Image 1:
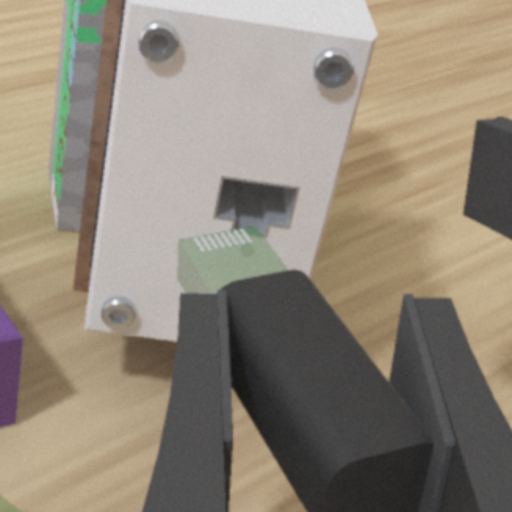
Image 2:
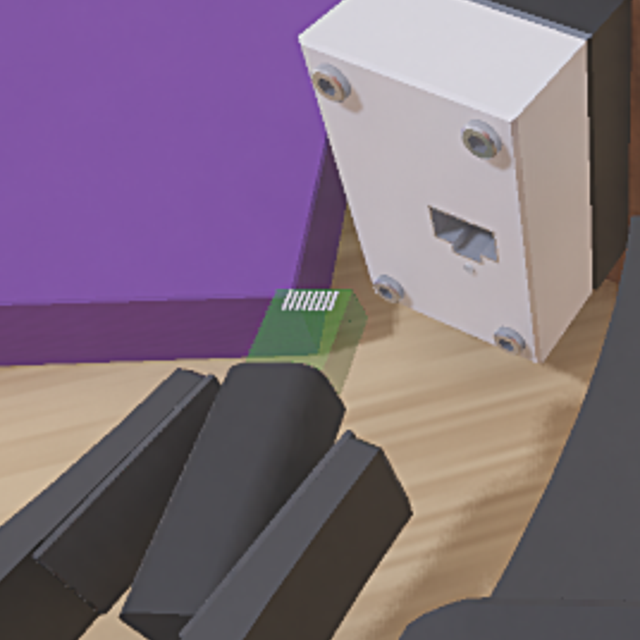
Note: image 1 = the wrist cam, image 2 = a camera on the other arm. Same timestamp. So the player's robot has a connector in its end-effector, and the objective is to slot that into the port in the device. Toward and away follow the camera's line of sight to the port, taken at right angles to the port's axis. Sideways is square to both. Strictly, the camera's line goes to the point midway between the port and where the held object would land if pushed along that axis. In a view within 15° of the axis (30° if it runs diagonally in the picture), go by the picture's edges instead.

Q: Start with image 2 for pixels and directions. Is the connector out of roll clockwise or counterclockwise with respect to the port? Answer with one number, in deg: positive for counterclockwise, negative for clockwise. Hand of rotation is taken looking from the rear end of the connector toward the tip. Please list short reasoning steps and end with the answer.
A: Across its tip, its midline runs from [286, 302] to [361, 302]
Matched to the port, that would run from [284, 299] to [362, 306]
So it's rolled about 8° counterclockwise
=> +8

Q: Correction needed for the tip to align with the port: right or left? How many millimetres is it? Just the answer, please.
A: 9.0 mm right

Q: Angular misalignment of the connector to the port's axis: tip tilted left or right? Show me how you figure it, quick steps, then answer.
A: Tip at [323, 302]
30 mm back along its center line: [251, 486]
If it were straight, that would be at [173, 463]
The difference has a component of 73.4 px right
At about 8.02 px/mm, that's 73.4 / 8.02 = 9.2 mm
Its rear end leans asin(9.2 / 30) = 18° that way, so its tip points left
=> left

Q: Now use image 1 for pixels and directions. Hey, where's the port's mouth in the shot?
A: [256, 202]

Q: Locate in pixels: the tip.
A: [215, 251]

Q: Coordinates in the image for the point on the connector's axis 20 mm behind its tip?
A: [273, 336]

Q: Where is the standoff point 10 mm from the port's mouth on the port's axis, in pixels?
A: [259, 234]

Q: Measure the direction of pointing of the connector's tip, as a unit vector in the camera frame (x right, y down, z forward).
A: [-0.34, -0.62, 0.71]

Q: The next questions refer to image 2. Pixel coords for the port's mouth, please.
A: [463, 234]

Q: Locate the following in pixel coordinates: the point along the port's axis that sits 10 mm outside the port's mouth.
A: [428, 275]

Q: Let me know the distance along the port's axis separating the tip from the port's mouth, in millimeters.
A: 24.1

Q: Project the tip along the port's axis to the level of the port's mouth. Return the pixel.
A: [419, 199]

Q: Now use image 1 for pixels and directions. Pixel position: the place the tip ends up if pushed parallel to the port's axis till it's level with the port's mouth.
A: [212, 172]
